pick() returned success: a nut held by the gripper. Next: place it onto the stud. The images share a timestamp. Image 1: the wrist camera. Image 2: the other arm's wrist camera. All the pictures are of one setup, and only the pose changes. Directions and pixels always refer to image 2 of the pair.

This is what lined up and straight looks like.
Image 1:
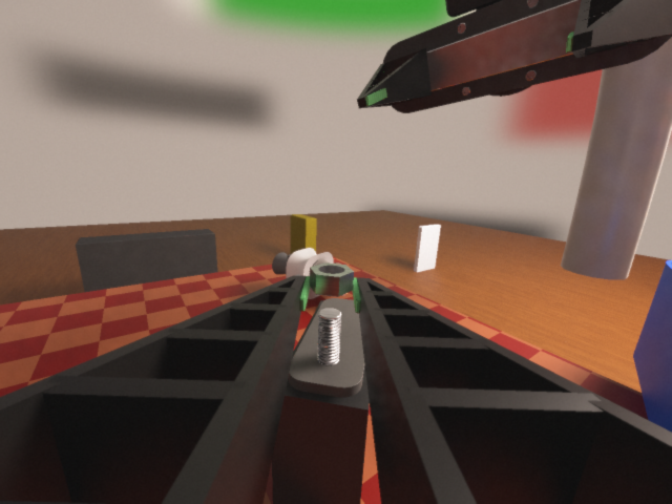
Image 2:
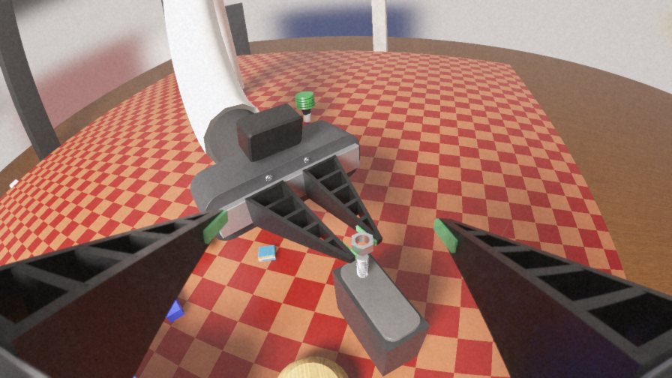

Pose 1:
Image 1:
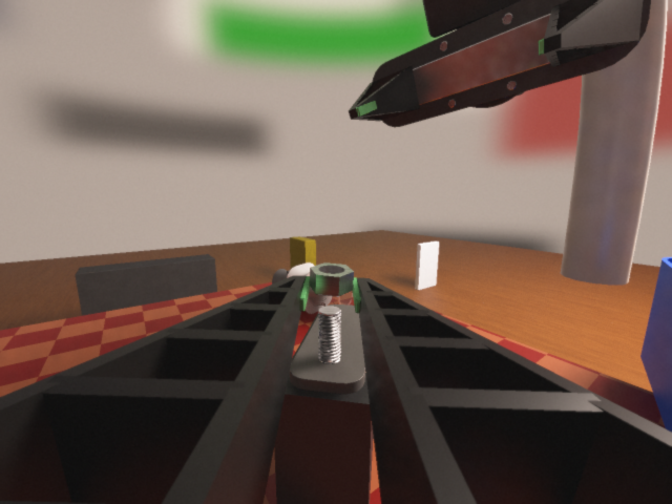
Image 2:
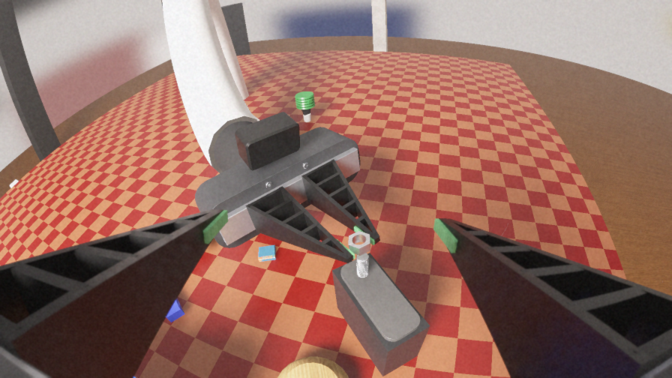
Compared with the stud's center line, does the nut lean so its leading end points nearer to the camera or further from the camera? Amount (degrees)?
Nearer, 2°

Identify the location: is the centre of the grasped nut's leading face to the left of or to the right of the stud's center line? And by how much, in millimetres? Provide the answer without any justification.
Left, 1 mm

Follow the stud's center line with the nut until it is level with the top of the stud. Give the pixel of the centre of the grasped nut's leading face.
(360, 255)

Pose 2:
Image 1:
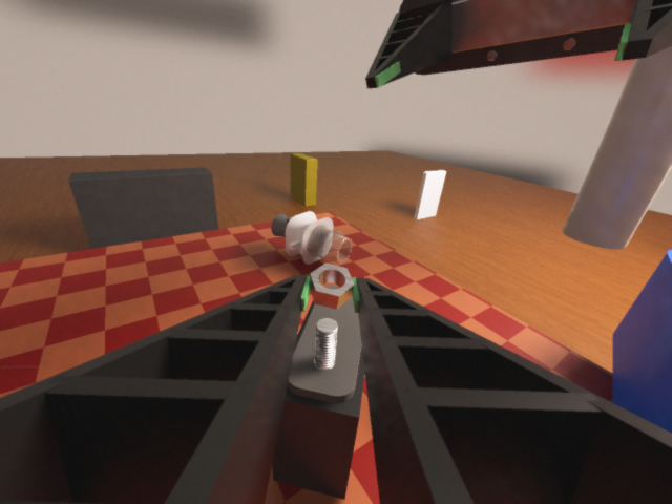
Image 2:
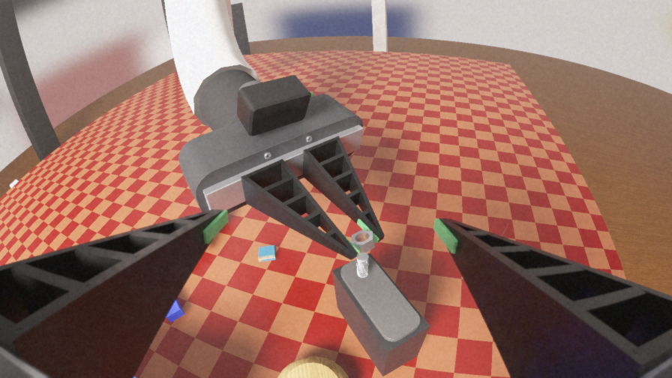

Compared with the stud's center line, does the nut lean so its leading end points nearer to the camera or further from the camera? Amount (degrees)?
Nearer, 10°

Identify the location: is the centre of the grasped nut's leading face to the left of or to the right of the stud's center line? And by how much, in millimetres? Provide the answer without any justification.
Right, 1 mm

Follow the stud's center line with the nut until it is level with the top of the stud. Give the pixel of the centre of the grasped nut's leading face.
(364, 258)

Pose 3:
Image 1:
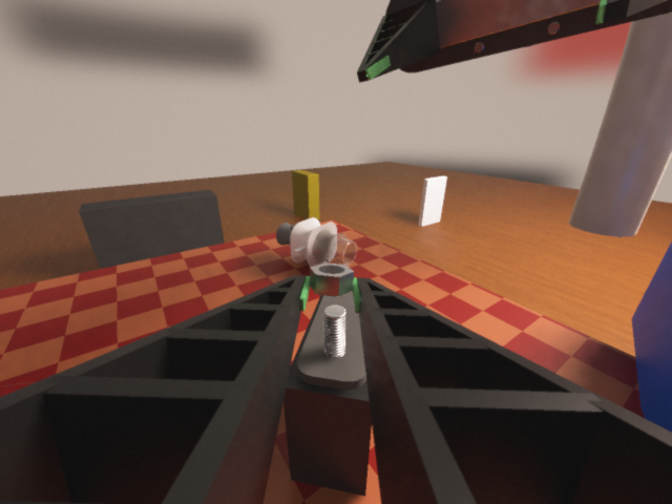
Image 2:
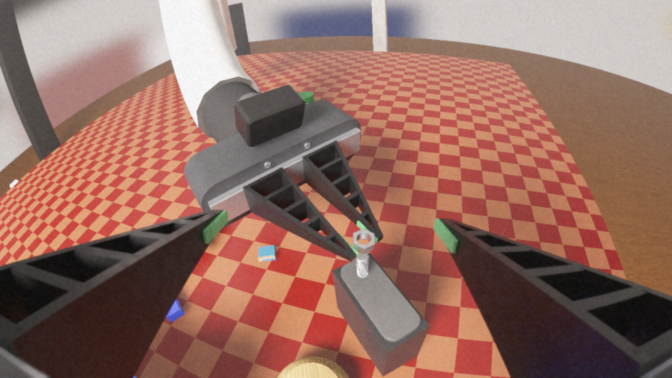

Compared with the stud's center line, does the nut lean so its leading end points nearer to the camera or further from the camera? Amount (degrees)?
Further, 8°

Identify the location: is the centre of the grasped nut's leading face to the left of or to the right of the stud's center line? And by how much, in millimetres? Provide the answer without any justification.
0 mm

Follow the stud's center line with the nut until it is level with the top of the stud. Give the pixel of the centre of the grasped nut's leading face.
(363, 254)
